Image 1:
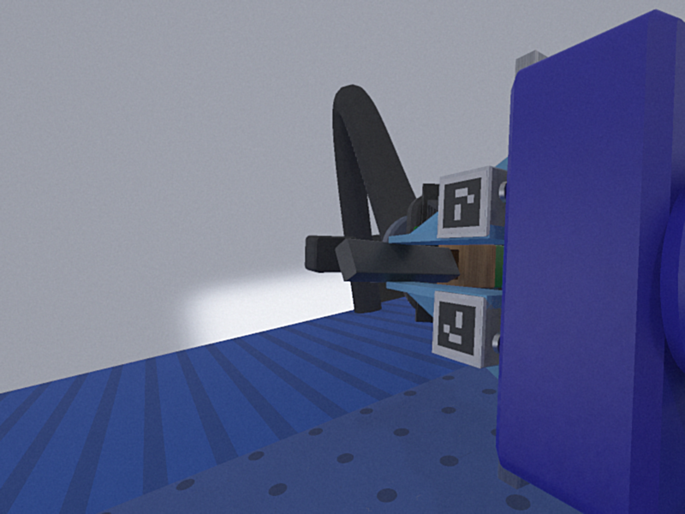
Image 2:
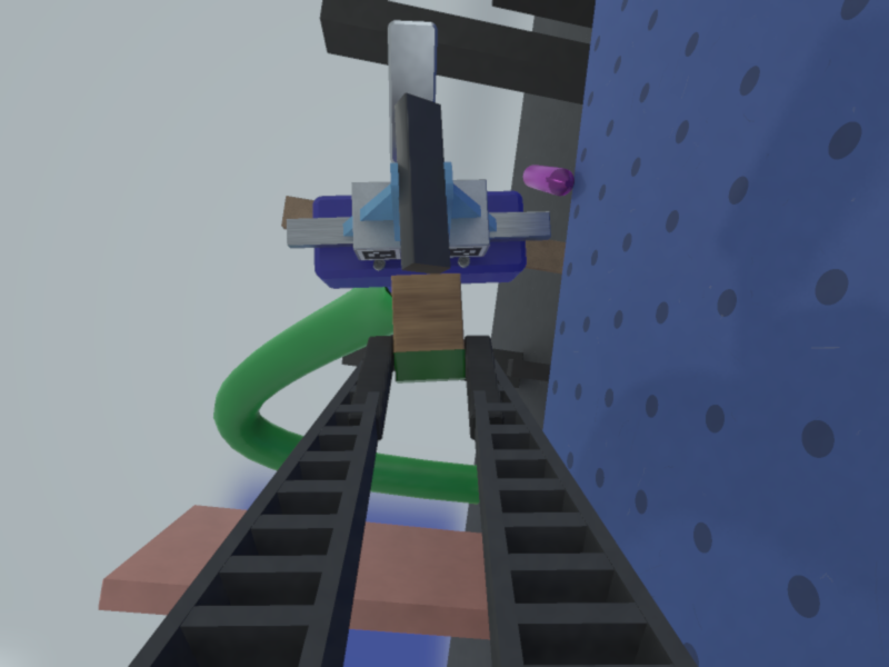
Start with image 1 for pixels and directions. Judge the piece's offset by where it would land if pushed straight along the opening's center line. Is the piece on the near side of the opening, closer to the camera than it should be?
Yes
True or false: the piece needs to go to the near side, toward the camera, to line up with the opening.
False
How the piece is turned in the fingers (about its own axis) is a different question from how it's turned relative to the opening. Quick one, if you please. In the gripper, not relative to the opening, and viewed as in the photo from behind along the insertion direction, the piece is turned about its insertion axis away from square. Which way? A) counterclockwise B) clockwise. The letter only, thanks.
A
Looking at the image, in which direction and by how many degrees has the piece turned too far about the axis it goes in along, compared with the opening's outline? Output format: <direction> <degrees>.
counterclockwise 29
